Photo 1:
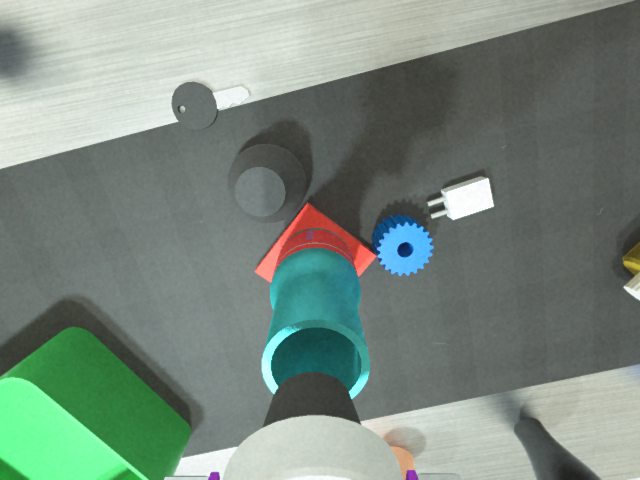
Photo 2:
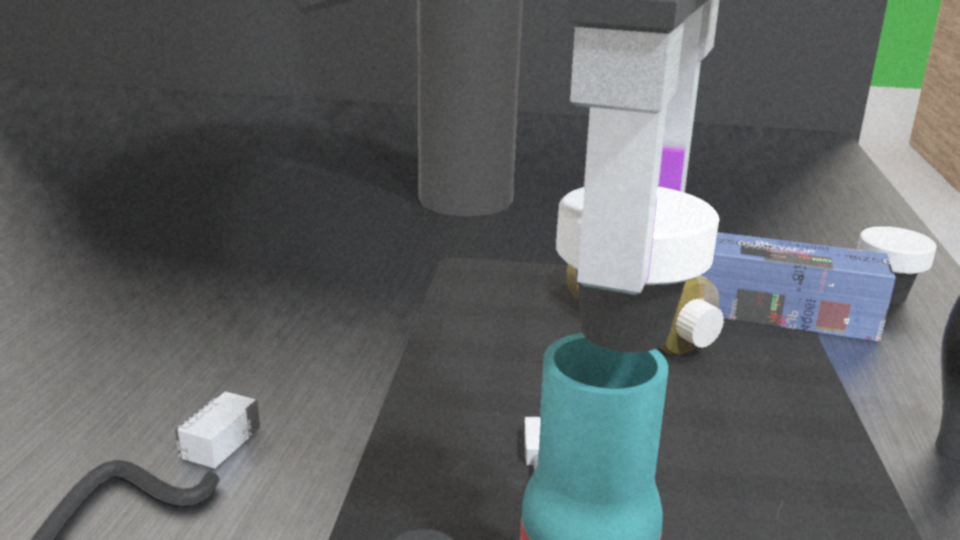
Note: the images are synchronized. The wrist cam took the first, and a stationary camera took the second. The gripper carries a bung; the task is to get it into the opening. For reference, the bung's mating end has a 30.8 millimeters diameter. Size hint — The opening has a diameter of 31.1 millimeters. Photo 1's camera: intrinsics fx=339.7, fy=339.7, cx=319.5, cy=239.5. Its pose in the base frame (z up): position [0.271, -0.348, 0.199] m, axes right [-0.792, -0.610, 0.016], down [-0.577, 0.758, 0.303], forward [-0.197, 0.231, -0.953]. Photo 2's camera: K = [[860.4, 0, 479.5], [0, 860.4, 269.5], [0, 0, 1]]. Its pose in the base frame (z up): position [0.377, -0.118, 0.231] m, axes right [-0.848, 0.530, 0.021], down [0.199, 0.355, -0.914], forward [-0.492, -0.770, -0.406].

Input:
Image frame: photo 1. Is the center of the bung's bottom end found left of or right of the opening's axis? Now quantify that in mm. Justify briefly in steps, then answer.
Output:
Leading end at [311, 404], opening at [316, 367]
Gap along the axis ≈ 11.7 mm
Pushed straight in, it lands at [312, 379]
Its miss has a component of 4.2 px left
Scale that way ≈ 2.91 px/mm
Offset = 4.2 / 2.91 = 1.4 mm
So: left, 1.4 mm
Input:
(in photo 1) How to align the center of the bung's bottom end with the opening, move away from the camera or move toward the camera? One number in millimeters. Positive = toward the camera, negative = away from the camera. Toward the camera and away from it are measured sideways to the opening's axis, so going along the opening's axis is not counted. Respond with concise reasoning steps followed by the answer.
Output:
Photo 1: leading end at [311, 404], opening at [316, 367]
Photo 2: leading end at [624, 331], opening at [605, 361]
Let g be the gap along the axis, d the offset away from photo 1's camera, and s the offset to the right in photo 1
s ≈ -1.4 mm
In photo 1 it looks 11.1 mm out along the axis: 0.62 g + 0.79 d + 0.01 s = 11.1
In photo 2 it looks 9.1 mm out along the axis: 0.87 g - 0.09 d + 0.48 s = 9.1
Solving: g = 11.7 mm, d = 4.9 mm
So: 4.9
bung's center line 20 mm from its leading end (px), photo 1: [312, 464]
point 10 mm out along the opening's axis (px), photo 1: [316, 388]
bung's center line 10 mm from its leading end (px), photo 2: [627, 300]
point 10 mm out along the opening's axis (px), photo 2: [608, 331]
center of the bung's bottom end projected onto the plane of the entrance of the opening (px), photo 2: [620, 366]
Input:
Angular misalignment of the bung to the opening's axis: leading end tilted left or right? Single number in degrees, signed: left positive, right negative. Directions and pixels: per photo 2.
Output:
1
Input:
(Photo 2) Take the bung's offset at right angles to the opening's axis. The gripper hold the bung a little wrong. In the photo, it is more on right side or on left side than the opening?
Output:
Right side
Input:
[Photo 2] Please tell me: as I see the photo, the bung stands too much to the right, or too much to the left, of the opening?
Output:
Too much to the right
